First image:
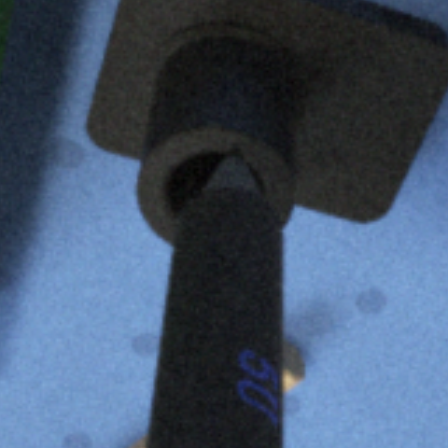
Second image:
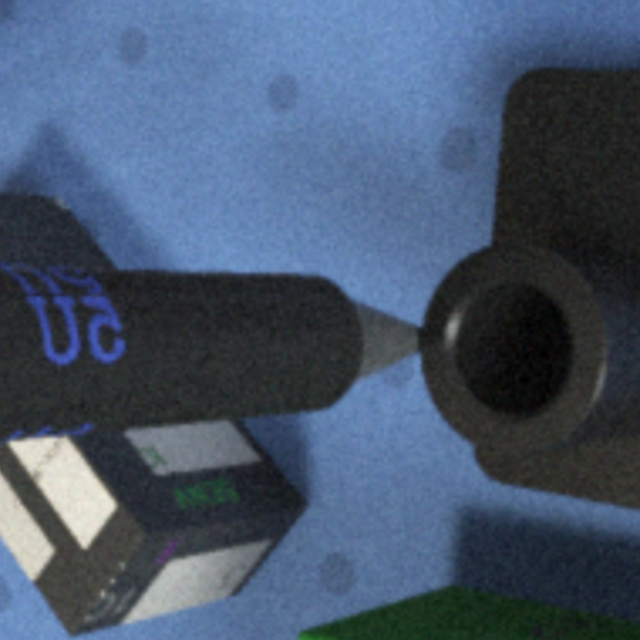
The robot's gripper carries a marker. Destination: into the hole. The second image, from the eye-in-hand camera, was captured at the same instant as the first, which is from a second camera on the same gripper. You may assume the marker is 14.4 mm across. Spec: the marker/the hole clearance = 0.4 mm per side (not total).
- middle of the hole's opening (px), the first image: (215, 196)
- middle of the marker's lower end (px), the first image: (234, 151)
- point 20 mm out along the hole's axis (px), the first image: (209, 276)
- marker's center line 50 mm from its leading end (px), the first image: (220, 364)
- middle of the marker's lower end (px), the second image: (430, 338)
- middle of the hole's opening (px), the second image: (508, 348)
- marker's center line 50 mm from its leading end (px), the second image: (112, 350)
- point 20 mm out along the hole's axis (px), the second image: (415, 352)
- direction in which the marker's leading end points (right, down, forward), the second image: [0.57, 0.01, 0.82]
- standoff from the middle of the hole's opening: 1.4 mm
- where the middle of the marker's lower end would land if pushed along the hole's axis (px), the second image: (437, 338)
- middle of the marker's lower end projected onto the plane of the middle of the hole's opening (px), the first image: (235, 146)
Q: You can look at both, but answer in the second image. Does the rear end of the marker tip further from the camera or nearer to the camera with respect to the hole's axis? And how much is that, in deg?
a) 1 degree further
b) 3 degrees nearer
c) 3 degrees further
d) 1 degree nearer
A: c
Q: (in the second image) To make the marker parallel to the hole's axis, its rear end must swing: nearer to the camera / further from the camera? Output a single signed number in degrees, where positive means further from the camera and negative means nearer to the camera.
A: -3
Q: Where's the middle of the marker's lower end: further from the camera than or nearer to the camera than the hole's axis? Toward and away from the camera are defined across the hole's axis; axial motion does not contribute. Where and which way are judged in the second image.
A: further
